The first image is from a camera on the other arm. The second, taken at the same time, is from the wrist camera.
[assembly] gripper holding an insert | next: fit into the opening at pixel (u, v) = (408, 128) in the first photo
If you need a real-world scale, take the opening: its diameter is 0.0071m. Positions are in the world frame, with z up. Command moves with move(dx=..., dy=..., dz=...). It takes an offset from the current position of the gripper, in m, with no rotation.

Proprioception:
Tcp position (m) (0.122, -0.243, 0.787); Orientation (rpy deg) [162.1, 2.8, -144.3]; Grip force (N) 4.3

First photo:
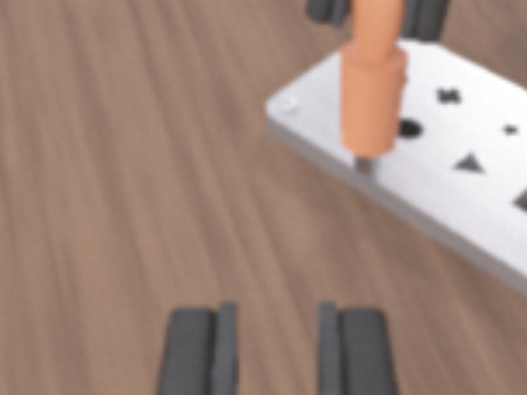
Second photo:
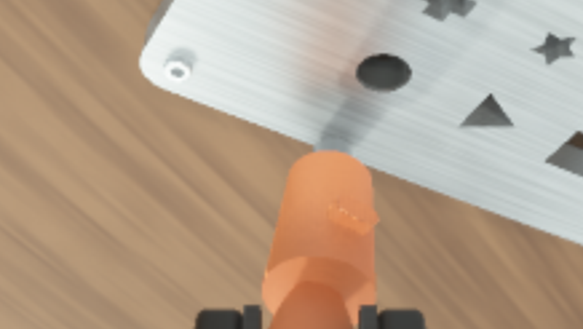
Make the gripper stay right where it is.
move(dx=0.000, dy=0.000, dz=0.000)
